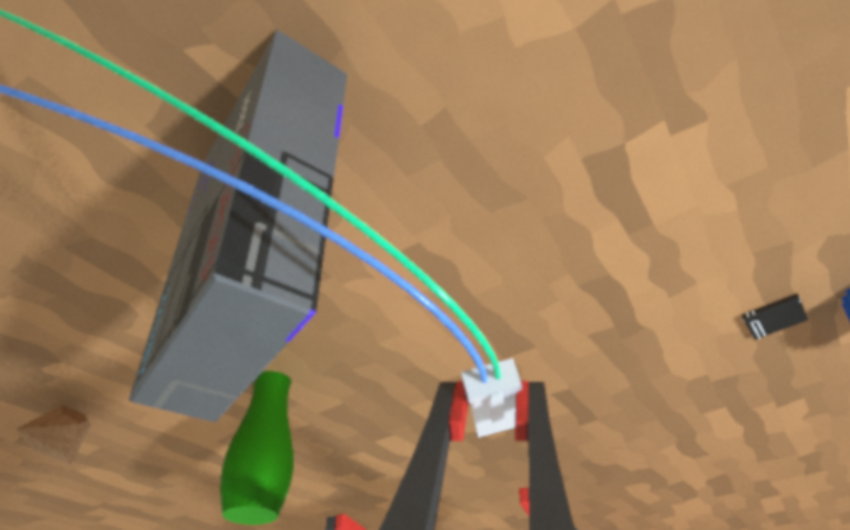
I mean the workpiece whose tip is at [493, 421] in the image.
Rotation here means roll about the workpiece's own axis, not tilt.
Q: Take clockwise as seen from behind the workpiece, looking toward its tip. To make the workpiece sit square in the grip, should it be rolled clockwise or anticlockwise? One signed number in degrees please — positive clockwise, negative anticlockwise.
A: 17
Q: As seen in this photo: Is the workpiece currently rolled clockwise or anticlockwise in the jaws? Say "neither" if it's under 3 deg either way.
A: anticlockwise
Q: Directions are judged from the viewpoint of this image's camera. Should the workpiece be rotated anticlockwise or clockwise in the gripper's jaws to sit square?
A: clockwise
